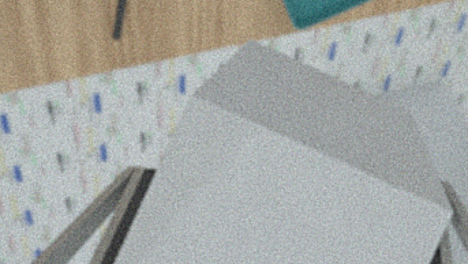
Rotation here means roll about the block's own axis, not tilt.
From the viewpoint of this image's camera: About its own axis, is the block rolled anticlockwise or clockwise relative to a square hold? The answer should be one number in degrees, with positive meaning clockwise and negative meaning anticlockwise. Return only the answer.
22
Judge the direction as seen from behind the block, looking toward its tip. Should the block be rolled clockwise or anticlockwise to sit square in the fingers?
Anticlockwise
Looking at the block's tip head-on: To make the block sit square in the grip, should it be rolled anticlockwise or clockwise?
Clockwise
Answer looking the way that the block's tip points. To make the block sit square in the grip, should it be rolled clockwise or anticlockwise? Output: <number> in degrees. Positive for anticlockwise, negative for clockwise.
22
